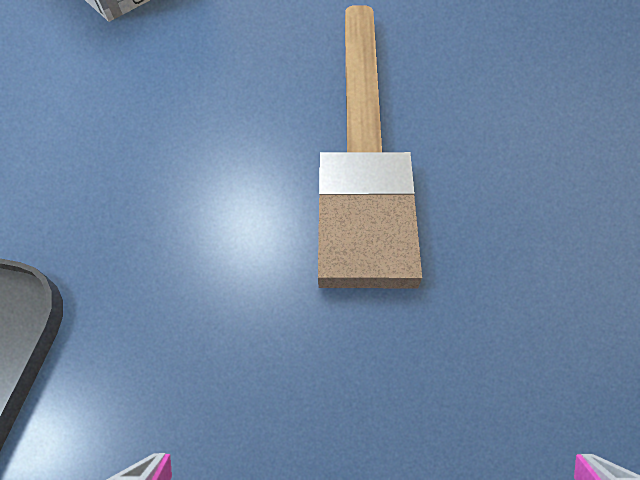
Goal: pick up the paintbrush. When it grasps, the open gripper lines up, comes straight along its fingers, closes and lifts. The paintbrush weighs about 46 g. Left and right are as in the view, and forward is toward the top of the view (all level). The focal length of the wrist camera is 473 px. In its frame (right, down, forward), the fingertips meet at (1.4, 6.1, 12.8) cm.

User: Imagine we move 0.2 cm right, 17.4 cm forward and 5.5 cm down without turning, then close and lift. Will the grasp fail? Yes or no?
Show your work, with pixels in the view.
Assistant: Open fingertips: (253, 124) and (451, 121)
Their height above the table: 1.0 cm
Way in: clear.
The fingers overlap it by 0.6 cm from their tips.
Width at the pads: 1.7 cm
Once gripped, the pads press on it head-on.
Weight: about 46 g
Center of mass: (364, 153)
The pads can hold that.
Answer: No

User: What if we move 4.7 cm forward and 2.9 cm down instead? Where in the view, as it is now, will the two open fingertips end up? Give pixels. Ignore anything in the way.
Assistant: (213, 330) and (506, 329)

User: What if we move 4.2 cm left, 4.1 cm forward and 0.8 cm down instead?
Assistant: (72, 330) and (400, 329)

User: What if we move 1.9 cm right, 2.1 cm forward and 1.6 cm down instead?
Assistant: (254, 395) and (594, 395)
